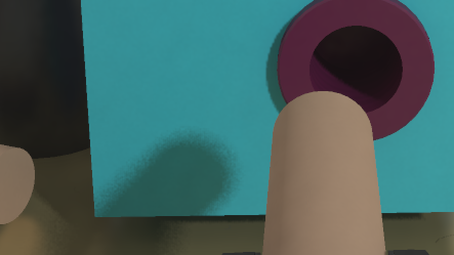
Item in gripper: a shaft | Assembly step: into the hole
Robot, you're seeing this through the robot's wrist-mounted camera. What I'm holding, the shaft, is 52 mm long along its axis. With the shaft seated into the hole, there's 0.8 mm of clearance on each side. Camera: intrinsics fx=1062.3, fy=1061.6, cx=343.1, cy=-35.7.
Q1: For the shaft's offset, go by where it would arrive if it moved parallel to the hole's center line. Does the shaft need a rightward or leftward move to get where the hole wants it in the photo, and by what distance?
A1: Rightward, 5.9 mm
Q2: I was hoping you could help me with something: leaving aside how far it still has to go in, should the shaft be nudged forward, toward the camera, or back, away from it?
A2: back
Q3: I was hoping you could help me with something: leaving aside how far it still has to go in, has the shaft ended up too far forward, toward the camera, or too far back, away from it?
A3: forward
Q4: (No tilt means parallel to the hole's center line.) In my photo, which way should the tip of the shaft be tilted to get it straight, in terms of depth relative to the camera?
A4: Away from the camera
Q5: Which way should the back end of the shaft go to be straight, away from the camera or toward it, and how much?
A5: Toward the camera, 4 degrees.
